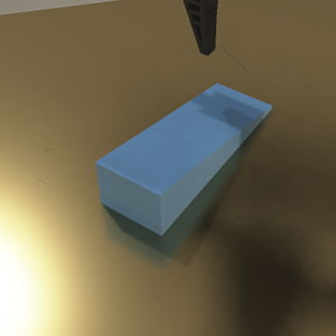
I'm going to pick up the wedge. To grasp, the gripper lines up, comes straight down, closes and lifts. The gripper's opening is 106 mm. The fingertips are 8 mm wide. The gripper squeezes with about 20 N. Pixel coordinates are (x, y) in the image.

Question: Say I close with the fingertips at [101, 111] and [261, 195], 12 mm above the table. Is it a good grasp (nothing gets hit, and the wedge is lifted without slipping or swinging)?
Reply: Yes
